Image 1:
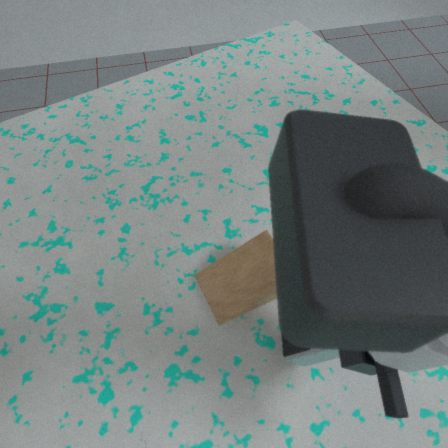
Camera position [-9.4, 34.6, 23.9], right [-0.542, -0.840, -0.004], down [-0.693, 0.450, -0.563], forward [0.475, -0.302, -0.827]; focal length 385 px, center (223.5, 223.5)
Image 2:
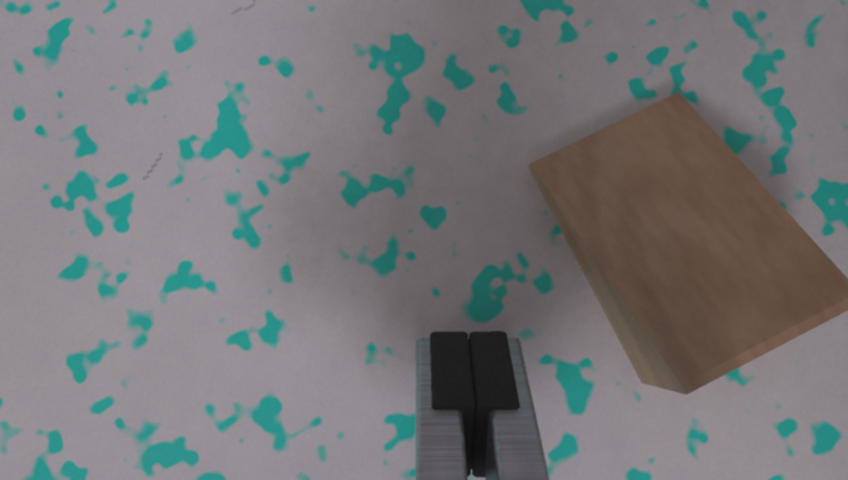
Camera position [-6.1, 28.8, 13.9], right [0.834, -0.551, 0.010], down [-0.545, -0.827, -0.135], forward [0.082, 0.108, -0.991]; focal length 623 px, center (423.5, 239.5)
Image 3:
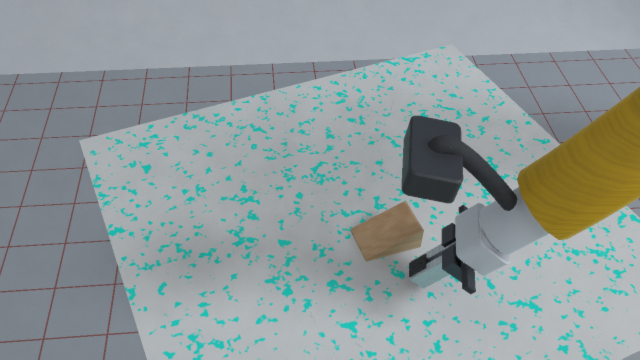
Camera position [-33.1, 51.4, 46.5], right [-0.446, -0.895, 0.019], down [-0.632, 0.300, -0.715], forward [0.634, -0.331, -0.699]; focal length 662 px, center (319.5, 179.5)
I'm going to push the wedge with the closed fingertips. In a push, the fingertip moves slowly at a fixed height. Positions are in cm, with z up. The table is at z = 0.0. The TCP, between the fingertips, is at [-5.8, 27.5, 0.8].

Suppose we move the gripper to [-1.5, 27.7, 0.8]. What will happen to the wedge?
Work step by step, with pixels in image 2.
The push goes from [466, 367] to [630, 245].
In image 2, it goes mostly right.
The center of mass is at [688, 259].
The push's line passes above the center of mass.
Pushing right, above the center of mass, turns it clockwise.
Answer: It slides, and turns clockwise by about 25° (seen from above).
